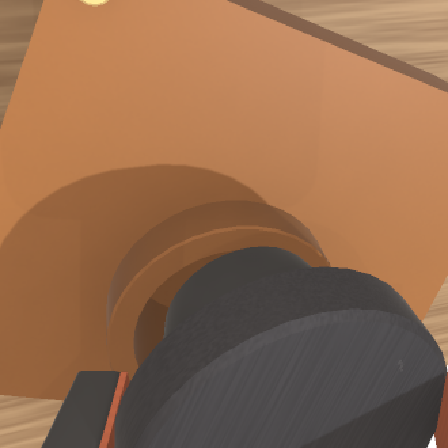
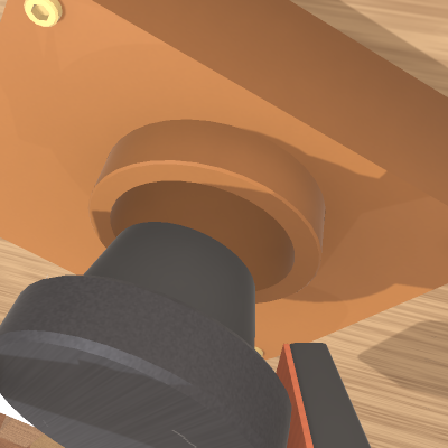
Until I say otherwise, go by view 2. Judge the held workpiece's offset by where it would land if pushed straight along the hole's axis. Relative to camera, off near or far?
Far
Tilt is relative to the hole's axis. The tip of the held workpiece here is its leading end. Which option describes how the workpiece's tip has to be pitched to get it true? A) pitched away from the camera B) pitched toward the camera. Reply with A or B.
B
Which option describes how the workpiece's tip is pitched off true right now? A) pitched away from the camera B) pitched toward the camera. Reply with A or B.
A
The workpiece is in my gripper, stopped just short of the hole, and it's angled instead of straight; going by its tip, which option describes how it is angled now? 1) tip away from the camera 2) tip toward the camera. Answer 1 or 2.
1
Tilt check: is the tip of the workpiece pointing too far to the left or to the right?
right
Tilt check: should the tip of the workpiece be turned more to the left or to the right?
left
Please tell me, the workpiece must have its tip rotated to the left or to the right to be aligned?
To the left.
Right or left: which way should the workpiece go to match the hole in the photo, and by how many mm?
Right, 1 mm
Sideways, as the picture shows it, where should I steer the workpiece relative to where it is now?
Further right
